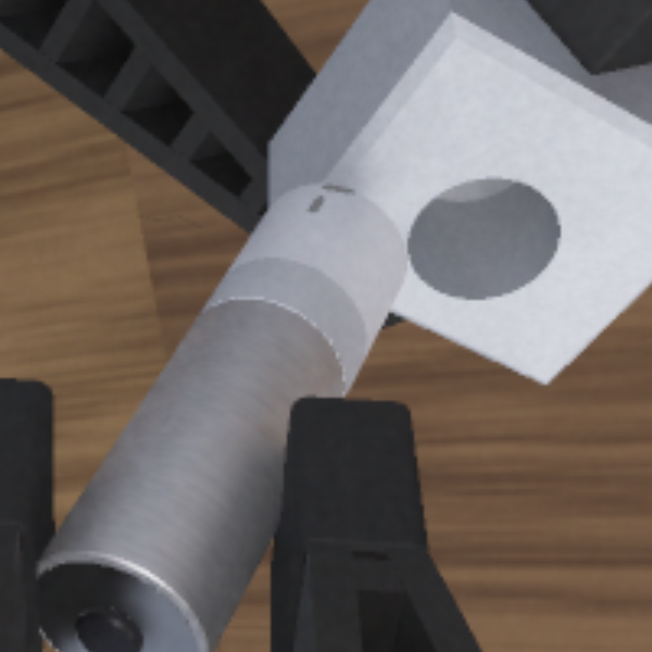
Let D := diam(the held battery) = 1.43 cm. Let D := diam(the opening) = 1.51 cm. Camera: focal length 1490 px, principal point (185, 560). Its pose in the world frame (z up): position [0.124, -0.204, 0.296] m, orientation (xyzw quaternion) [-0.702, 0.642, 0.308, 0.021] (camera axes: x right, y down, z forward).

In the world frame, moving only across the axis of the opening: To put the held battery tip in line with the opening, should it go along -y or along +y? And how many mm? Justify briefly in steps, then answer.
Move right ≈ 14.2 mm, along [0.14, -0.93, -0.35]
Move farther from the camera ≈ 9.1 mm, along [-0.89, 0.04, -0.46]
y: 14.2 × -0.93 + 9.1 × 0.04 = -12.8 mm
So: -y, 12.8 mm

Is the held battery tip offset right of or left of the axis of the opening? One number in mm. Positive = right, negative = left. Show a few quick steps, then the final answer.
Tip at (333, 250), opening at (483, 241)
Gap along the axis ≈ 9.9 mm
Pushed straight in, it lands at (330, 186)
Its miss has a component of 146.7 px left
Scale that way ≈ 10.33 px/mm
Offset = 146.7 / 10.33 = 14.2 mm
So: -14.2

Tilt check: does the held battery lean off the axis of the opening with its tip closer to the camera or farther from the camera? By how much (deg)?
farther, 8°

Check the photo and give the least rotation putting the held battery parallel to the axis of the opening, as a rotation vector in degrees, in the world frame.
[18, -7, 6]

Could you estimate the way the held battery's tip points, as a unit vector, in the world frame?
[0.35, 0.05, -0.94]

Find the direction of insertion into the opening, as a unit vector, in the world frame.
[0.44, 0.37, -0.82]

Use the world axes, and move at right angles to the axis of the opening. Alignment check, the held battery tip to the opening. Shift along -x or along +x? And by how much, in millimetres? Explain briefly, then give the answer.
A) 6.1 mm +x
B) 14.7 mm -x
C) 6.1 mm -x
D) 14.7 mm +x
Move right ≈ 14.2 mm, along [0.14, -0.93, -0.35]
Move farther from the camera ≈ 9.1 mm, along [-0.89, 0.04, -0.46]
x: 14.2 × 0.14 + 9.1 × -0.89 = -6.1 mm
So: C

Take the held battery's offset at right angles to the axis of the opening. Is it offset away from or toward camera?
Toward

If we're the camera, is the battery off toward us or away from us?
toward us
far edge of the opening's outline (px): (486, 298)
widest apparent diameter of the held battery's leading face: 154 px
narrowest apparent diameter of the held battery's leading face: 125 px
